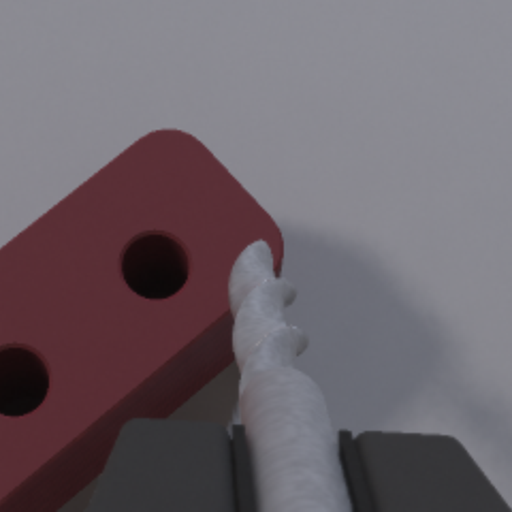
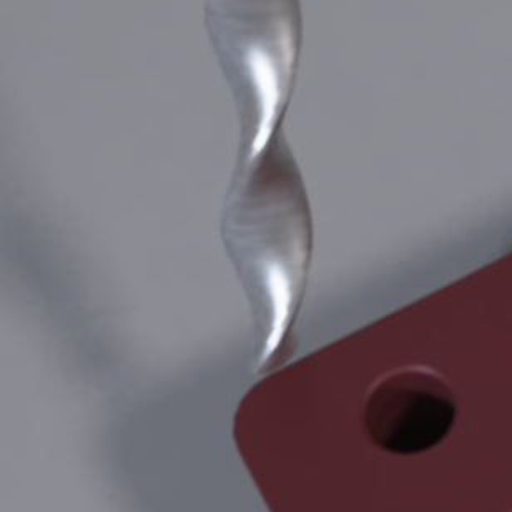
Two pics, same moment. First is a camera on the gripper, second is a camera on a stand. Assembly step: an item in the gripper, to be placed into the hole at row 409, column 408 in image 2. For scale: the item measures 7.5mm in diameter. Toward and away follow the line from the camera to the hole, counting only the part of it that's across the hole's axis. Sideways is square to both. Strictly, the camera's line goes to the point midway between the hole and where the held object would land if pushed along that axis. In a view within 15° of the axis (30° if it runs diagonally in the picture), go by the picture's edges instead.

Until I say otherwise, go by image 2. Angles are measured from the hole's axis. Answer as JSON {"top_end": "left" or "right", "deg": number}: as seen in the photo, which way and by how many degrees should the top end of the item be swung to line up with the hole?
{"top_end": "left", "deg": 19}

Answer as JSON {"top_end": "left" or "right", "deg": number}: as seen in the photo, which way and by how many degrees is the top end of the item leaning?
{"top_end": "right", "deg": 19}

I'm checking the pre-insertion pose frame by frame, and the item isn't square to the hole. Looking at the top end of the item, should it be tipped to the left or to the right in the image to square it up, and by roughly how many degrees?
To the left, about 19°

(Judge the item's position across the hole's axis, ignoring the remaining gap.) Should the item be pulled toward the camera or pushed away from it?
pulled

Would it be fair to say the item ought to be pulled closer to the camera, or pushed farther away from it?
pulled

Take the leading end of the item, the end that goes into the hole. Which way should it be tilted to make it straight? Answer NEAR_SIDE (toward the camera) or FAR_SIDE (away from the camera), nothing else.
FAR_SIDE

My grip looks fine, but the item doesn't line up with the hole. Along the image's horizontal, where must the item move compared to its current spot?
To the right of it.

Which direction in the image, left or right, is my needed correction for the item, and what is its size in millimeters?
Right, 8 mm

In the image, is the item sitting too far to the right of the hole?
No
